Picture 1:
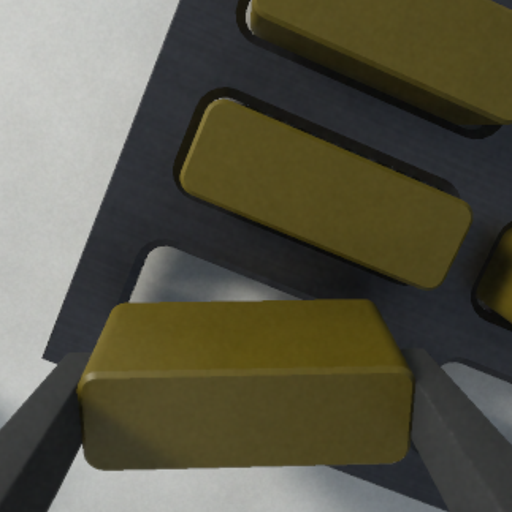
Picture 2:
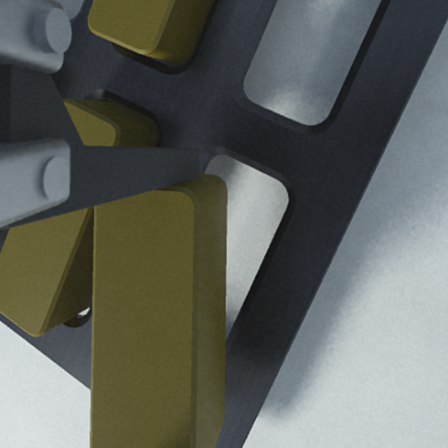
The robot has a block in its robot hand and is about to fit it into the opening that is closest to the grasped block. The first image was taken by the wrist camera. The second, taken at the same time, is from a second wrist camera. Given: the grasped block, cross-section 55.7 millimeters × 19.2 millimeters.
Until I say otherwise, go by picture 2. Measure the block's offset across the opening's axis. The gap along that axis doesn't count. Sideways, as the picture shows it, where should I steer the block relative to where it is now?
Further right
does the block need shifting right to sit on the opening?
yes
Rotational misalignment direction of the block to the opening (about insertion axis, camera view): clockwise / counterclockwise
counterclockwise
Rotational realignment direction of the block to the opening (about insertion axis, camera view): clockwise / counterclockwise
clockwise
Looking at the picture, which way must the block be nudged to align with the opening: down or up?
Up
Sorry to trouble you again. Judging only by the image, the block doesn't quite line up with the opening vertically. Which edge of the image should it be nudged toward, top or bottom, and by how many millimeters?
Top, 2 mm
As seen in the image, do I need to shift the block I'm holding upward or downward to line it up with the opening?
upward
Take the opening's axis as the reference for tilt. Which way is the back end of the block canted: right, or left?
It's canted right.
